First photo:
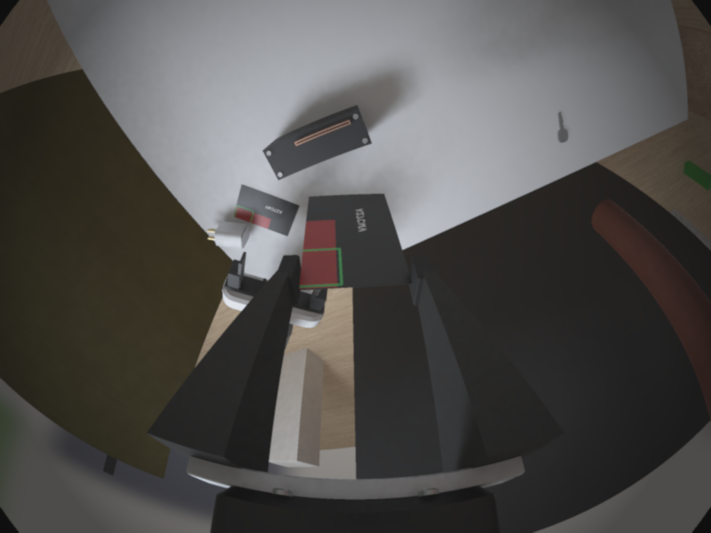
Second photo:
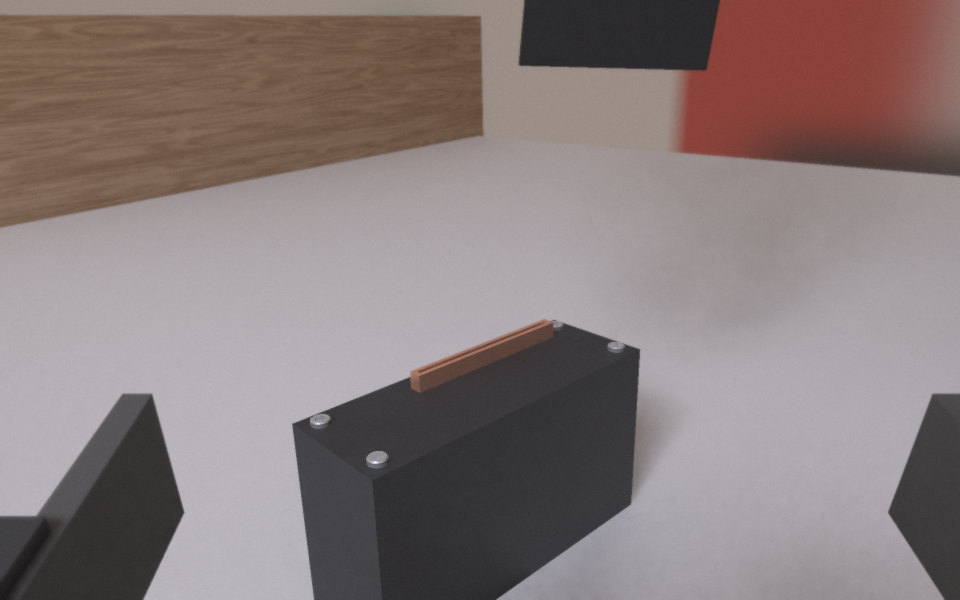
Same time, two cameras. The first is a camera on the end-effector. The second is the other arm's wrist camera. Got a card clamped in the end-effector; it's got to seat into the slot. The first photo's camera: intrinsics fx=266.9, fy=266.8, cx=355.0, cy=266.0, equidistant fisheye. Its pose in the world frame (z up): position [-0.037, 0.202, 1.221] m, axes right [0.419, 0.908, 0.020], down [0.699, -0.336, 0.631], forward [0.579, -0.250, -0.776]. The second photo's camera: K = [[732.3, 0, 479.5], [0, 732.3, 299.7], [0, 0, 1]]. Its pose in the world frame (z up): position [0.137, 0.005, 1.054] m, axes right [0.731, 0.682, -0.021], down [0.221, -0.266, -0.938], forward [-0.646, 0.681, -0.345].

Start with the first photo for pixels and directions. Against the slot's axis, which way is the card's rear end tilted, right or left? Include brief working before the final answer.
Tip at (346, 194)
50 mm back along its center line: (351, 238)
If it were straight, that would be at (346, 231)
The difference has a component of 5.2 px right
At about 1.78 px/mm, that's 5.2 / 1.78 = 2.9 mm
Its rear end leans asin(2.9 / 50) = 3° that way, so its tip points left
Answer: Right
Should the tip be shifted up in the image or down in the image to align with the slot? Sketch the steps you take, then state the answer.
Tip at (346, 194), slot at (322, 132)
Gap along the axis ≈ 82.7 mm
Pushed straight in, it lands at (347, 162)
Its miss has a component of 29.9 px down in the image
Scale that way ≈ 0.97 px/mm
Offset = 29.9 / 0.97 = 30.8 mm
Answer: Up
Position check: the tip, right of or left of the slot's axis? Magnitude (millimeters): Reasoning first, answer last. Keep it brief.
Tip at (346, 194), slot at (322, 132)
Gap along the axis ≈ 82.7 mm
Pushed straight in, it lands at (347, 162)
Its miss has a component of 24.6 px right
Scale that way ≈ 1.03 px/mm
Offset = 24.6 / 1.03 = 23.9 mm
Answer: 23.9 mm right
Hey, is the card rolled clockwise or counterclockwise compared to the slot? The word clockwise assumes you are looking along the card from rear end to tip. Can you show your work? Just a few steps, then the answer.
Across its tip, its midline runs from (310, 196) to (382, 193)
Matched to the slot, that would run from (314, 207) to (380, 183)
So it's rolled about 21° clockwise
Answer: Clockwise
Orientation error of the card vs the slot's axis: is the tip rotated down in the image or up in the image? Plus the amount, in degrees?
6° up
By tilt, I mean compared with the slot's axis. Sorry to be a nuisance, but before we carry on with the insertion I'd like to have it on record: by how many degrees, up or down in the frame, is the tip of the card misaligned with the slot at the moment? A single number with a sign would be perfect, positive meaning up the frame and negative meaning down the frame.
+6°
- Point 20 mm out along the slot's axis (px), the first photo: (319, 136)
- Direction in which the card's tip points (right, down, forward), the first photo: [-0.08, -0.71, 0.70]
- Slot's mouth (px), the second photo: (487, 345)
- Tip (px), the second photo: (617, 68)
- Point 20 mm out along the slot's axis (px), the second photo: (485, 284)
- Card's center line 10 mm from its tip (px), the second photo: (623, 25)
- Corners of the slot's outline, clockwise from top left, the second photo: (419, 370), (542, 321), (545, 323), (422, 371)
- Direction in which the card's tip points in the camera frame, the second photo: [-0.07, 0.91, 0.41]
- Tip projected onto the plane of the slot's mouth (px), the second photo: (604, 370)
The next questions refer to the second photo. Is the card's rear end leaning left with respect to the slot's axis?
No
